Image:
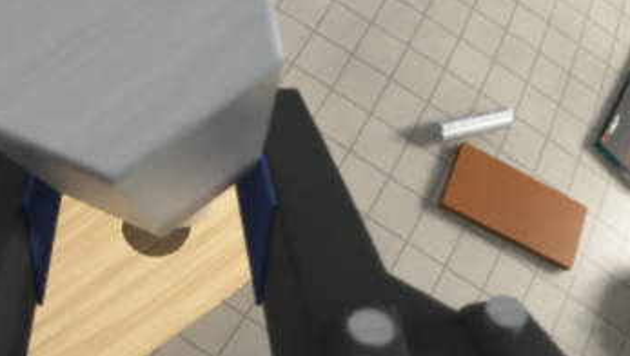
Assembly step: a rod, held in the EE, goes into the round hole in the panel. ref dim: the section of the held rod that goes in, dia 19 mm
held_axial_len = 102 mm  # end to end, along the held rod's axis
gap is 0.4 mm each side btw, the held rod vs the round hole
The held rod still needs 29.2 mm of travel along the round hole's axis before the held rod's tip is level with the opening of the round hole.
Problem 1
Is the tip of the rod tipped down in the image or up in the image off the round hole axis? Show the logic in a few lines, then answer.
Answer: Tip at [177, 189]
50 mm back along its center line: [156, 137]
If it were straight, that would be at [189, 112]
The difference has a component of 24.5 px down in the image
At about 5.72 px/mm, that's 24.5 / 5.72 = 4.3 mm
Its tail end leans asin(4.3 / 50) = 5° that way, so its tip points up in the image
Answer: up
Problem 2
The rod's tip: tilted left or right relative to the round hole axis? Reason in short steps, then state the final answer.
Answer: Tip at [177, 189]
50 mm back along its center line: [156, 137]
If it were straight, that would be at [189, 112]
The difference has a component of 33.4 px left
At about 6.1 px/mm, that's 33.4 / 6.1 = 5.5 mm
Its tail end leans asin(5.5 / 50) = 6° that way, so its tip points right
Answer: right
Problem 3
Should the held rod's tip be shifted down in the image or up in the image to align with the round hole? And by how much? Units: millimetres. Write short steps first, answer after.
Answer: Tip at [177, 189], round hole at [156, 222]
Gap along the axis ≈ 29.2 mm
Pushed straight in, it lands at [173, 215]
Its miss has a component of 6.5 px up in the image
Scale that way ≈ 3.48 px/mm
Offset = 6.5 / 3.48 = 1.9 mm
Answer: down, 1.9 mm
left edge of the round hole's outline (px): [120, 222]
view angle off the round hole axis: 12°
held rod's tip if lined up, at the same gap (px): [157, 197]
